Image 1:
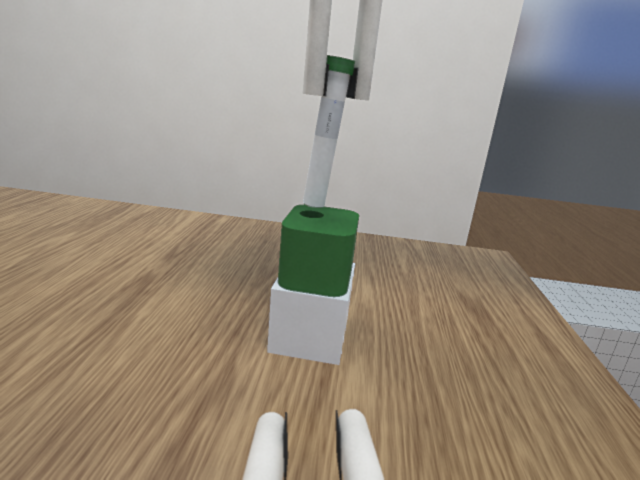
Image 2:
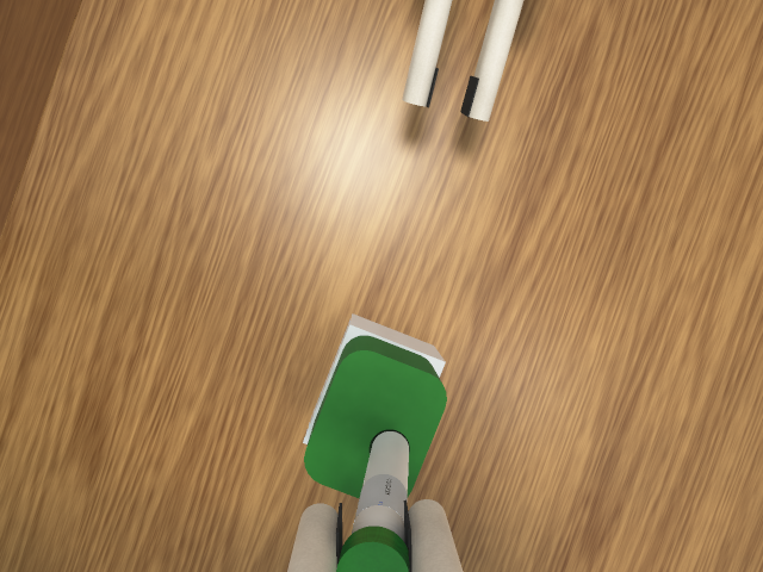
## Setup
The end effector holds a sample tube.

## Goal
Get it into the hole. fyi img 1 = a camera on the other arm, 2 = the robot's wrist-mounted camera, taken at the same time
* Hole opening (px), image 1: (311, 214)
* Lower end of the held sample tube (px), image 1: (313, 204)
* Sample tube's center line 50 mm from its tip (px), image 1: (326, 136)
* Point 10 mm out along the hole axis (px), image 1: (312, 201)
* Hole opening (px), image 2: (389, 449)
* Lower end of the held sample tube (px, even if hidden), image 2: (390, 448)
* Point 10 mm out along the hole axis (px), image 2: (390, 457)
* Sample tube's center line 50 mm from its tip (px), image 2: (383, 497)
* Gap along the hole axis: 8 mm
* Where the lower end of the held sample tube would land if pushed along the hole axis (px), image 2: (389, 442)
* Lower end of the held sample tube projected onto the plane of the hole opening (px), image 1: (312, 215)
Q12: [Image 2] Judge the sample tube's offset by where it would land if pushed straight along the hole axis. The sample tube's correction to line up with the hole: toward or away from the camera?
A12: Away
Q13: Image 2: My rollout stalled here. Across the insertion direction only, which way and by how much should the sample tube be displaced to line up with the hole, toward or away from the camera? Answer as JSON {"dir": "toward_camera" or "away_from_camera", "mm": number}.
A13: {"dir": "away_from_camera", "mm": 3}
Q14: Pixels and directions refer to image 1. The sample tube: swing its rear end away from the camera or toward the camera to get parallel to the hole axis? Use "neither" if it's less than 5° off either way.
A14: neither
